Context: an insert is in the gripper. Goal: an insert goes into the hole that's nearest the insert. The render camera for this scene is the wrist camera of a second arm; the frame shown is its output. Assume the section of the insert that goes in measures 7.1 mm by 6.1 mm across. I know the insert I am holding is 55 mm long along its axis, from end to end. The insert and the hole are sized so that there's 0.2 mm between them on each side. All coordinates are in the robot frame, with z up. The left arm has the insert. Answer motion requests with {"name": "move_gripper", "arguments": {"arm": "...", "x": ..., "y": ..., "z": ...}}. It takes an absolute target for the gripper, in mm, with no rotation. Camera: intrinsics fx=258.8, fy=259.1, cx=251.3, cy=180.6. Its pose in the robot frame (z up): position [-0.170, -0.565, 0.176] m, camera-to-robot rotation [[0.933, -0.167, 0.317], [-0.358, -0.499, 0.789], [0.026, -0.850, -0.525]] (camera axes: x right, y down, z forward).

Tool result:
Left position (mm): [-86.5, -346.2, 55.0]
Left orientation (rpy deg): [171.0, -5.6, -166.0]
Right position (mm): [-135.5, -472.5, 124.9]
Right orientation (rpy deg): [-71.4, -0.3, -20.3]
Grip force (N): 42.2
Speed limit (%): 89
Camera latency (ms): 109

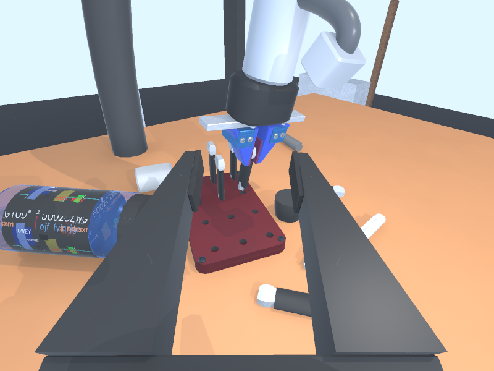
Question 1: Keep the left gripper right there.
{"name": "move_gripper", "arguments": {"arm": "left", "x": -86.5, "y": -346.2, "z": 55.0}}
